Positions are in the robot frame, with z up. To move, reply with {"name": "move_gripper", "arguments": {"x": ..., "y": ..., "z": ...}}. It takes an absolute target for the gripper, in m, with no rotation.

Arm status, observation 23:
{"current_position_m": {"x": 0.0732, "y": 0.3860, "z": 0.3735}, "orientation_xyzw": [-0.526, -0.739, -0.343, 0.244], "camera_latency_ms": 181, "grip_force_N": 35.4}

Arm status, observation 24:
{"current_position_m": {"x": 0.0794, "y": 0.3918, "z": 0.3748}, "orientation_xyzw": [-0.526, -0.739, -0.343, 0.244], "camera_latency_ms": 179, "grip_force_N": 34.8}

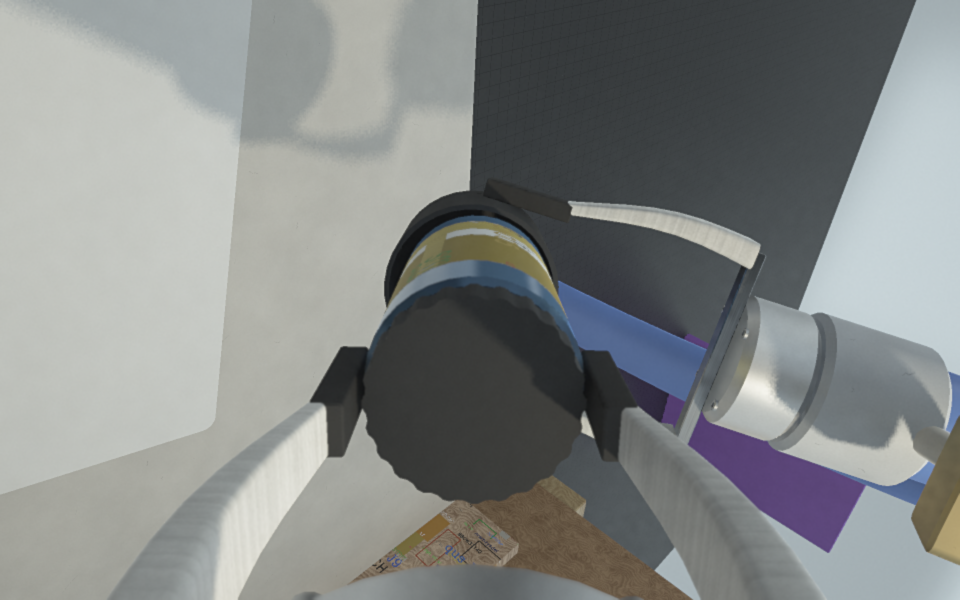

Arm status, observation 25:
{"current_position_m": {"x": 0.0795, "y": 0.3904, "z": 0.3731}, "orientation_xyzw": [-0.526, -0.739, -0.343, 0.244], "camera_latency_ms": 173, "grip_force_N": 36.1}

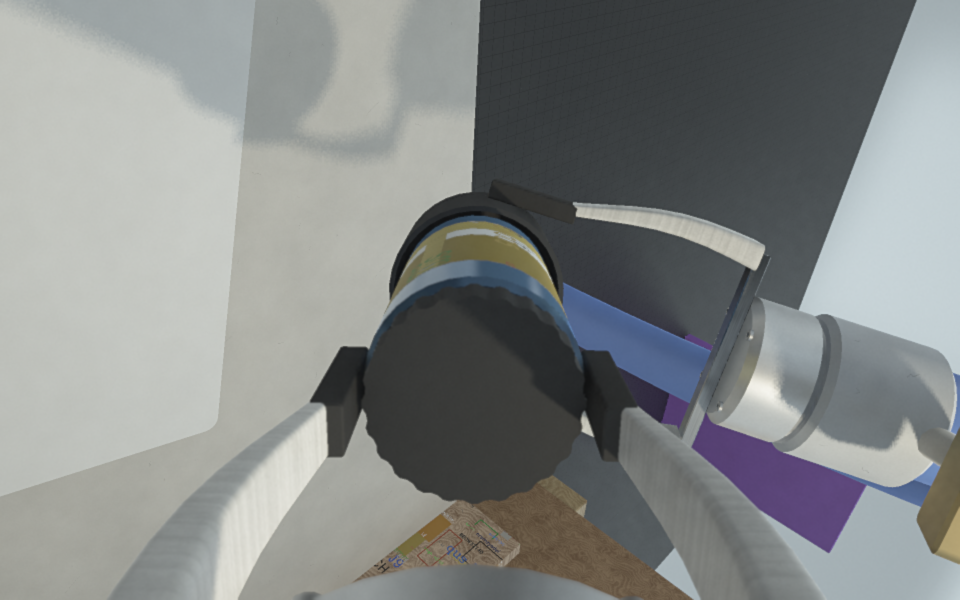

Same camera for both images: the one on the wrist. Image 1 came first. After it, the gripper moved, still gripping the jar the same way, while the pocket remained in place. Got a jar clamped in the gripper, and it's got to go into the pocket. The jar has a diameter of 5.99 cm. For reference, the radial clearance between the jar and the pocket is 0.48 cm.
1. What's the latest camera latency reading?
173 ms
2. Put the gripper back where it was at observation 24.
{"name": "move_gripper", "arguments": {"x": 0.0794, "y": 0.3918, "z": 0.3748}}
